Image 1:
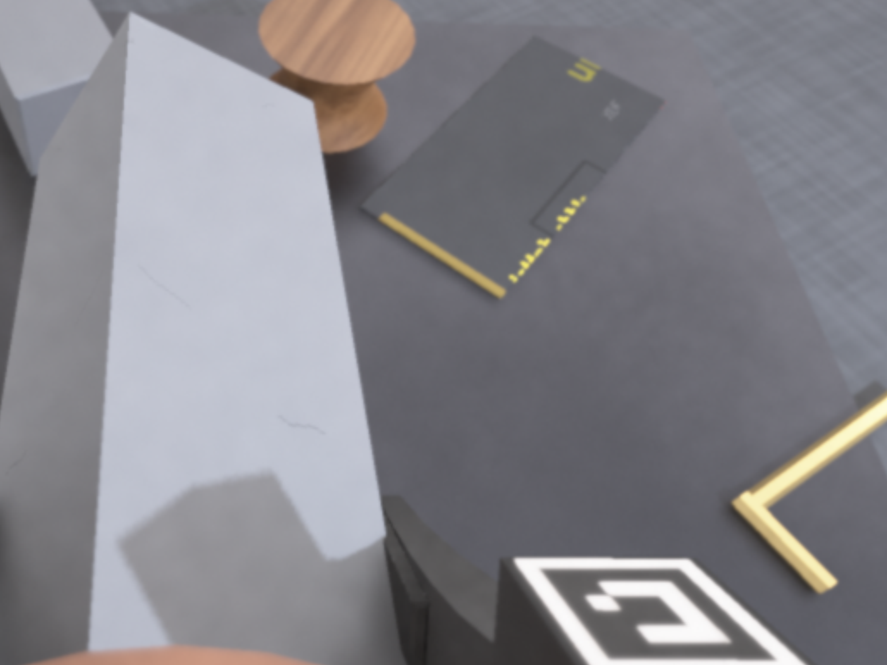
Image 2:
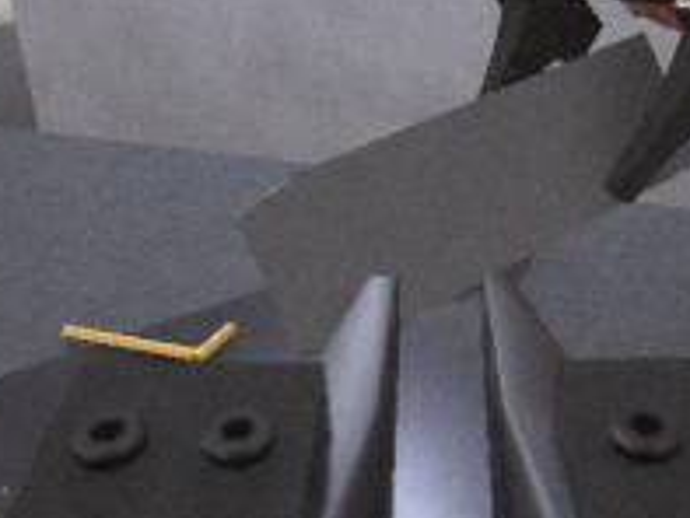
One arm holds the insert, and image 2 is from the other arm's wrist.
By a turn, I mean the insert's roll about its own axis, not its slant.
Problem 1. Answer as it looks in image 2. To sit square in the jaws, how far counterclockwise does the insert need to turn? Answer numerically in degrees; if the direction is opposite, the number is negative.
-30.1
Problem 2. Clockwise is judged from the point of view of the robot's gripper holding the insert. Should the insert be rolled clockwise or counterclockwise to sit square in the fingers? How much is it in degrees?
counterclockwise, 30.1°
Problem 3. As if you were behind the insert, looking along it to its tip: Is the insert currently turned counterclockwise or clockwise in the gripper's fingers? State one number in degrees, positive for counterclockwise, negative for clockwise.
-30.1
